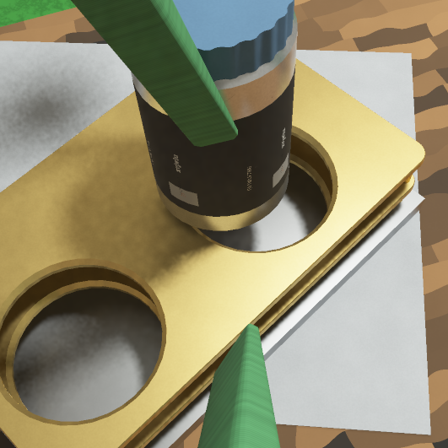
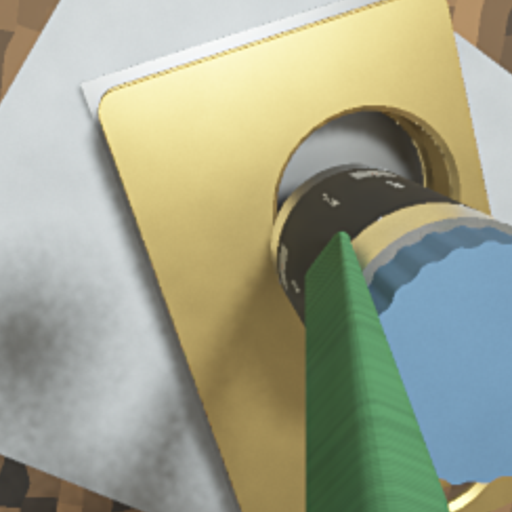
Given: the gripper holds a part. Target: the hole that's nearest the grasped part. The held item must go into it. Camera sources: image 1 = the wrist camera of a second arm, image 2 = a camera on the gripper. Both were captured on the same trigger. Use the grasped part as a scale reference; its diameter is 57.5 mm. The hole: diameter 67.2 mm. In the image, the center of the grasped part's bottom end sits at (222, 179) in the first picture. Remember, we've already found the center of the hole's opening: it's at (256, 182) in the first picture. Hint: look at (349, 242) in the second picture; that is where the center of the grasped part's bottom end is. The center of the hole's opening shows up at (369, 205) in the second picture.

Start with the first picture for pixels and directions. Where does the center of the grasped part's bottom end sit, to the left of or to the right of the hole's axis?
left

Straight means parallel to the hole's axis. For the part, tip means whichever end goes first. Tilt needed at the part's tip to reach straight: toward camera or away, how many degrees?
Away, 3°

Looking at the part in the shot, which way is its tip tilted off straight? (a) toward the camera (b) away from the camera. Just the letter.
a

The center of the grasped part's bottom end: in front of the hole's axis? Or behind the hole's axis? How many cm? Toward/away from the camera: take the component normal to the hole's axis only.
behind, 0.1 cm
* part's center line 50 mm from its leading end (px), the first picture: (215, 91)
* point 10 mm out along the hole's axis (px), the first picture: (256, 168)
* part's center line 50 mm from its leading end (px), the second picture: (406, 294)
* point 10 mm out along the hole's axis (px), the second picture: (381, 212)
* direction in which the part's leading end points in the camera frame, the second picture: [-0.14, -0.18, 0.97]
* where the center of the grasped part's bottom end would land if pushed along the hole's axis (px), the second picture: (347, 241)
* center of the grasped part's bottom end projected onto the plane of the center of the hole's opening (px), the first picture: (222, 181)
